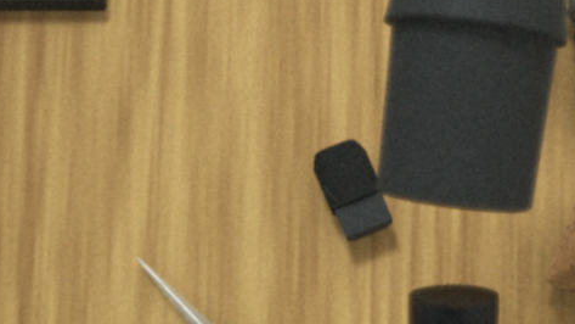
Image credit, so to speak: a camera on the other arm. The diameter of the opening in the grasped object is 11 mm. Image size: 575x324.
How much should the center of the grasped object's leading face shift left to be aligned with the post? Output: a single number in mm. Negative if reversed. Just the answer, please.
0.0

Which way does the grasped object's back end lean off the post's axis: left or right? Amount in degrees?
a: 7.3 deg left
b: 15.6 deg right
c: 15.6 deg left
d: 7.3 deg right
d

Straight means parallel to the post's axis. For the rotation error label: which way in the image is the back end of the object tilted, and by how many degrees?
Right, 7.3°

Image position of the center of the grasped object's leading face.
[453, 199]

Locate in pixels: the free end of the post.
[453, 294]

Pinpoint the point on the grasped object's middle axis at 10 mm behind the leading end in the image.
[466, 103]

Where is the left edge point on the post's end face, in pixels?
[408, 294]

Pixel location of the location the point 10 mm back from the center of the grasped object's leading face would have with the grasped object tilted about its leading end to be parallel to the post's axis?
[454, 102]

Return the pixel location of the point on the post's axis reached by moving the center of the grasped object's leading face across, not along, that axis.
[453, 199]
